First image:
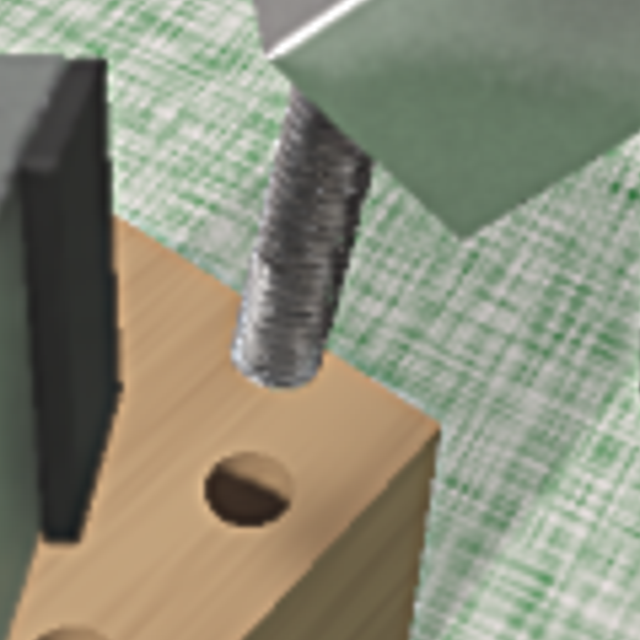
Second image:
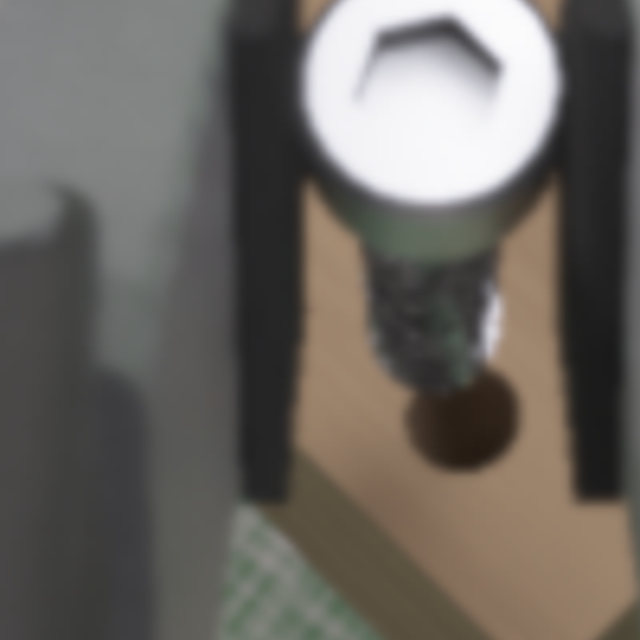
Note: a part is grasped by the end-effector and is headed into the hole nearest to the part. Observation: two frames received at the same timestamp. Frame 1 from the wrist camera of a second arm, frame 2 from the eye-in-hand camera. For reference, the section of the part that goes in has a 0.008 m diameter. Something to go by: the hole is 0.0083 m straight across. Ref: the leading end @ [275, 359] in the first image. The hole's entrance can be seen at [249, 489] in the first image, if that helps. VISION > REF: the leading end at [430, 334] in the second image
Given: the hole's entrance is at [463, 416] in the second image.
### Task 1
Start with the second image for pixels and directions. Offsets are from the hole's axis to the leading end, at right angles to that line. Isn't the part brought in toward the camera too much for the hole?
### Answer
Yes
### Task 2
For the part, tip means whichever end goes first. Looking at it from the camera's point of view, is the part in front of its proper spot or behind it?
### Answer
front
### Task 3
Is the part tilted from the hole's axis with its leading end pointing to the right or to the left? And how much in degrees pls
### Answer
4° left
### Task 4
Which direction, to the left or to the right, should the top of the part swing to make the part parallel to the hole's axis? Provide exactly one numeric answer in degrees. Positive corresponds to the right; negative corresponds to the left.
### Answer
-4
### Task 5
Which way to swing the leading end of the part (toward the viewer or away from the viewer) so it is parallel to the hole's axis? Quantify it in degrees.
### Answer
11° toward
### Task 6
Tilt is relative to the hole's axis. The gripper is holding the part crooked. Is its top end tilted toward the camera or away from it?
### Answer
toward
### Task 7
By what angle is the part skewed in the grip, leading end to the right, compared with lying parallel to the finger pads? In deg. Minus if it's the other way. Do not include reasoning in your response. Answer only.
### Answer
0
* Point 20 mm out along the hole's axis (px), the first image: [254, 351]
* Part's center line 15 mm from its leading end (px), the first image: [308, 225]
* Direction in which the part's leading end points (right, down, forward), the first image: [-0.21, 0.79, 0.58]
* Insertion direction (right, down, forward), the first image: [-0.07, 0.71, 0.70]
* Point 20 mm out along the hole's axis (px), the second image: [428, 298]
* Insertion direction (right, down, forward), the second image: [0.12, 0.52, 0.85]
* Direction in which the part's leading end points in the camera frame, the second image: [0.00, 0.37, 0.93]
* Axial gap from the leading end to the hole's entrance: 19 mm
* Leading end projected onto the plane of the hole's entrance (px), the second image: [462, 441]
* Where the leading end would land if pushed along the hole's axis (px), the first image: [268, 487]
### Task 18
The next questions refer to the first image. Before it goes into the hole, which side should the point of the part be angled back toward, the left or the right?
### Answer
It should be angled back toward the right.
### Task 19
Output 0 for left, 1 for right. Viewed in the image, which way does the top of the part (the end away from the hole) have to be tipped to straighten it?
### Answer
0
